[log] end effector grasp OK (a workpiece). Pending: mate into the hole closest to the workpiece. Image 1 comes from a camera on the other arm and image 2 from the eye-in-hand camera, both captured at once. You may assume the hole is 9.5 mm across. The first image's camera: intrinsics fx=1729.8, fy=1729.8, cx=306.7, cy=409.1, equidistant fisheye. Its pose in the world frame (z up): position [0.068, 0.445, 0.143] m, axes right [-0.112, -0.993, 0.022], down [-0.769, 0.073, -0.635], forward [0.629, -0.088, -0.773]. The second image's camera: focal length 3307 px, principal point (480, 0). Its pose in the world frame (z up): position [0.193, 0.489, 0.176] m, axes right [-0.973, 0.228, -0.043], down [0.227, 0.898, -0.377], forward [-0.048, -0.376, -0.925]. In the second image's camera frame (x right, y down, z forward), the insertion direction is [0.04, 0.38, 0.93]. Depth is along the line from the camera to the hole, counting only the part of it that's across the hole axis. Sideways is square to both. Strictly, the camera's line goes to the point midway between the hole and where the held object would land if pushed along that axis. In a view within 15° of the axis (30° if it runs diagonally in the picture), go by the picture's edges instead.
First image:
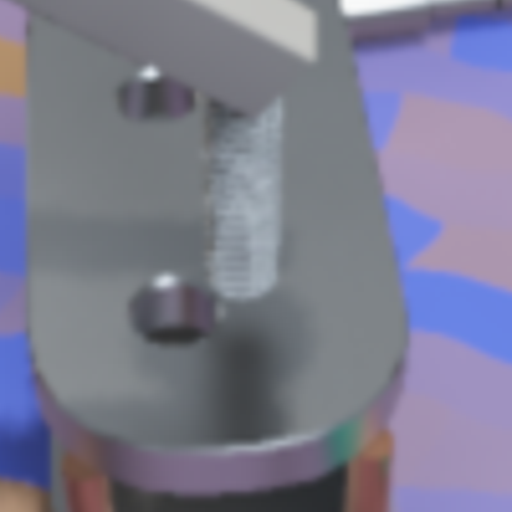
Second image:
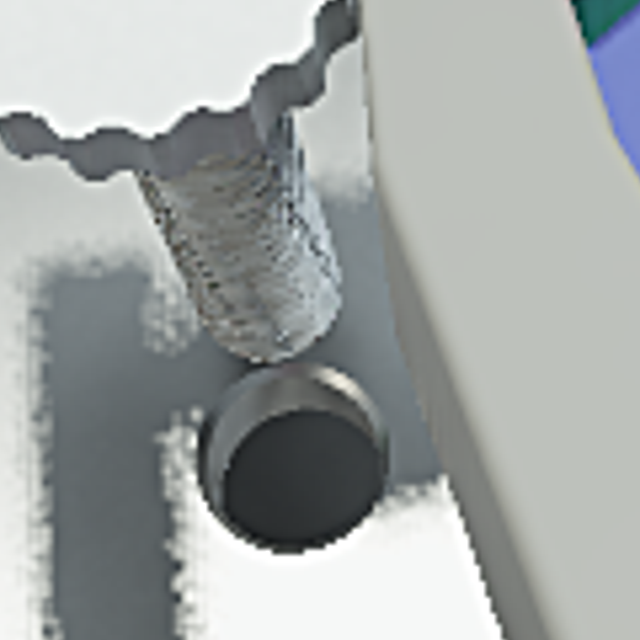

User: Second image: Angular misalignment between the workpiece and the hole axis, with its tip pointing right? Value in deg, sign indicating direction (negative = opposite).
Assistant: 1
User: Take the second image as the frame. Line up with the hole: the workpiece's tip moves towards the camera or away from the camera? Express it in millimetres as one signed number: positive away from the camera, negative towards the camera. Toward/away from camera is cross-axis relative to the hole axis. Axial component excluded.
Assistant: -7.3
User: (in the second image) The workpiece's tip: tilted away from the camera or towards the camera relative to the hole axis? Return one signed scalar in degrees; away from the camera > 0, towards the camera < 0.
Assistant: 0
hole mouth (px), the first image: (174, 311)
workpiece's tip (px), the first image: (241, 274)
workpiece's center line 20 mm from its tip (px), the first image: (241, 135)
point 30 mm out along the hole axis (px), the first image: (164, 106)
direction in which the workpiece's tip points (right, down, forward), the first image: [-0.02, 0.64, 0.76]
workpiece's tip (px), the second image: (269, 292)
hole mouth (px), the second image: (292, 457)
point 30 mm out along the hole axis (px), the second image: (230, 296)
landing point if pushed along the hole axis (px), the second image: (280, 324)
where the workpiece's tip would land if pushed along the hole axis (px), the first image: (242, 312)
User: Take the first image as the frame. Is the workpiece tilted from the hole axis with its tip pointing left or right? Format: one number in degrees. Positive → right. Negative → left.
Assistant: 0
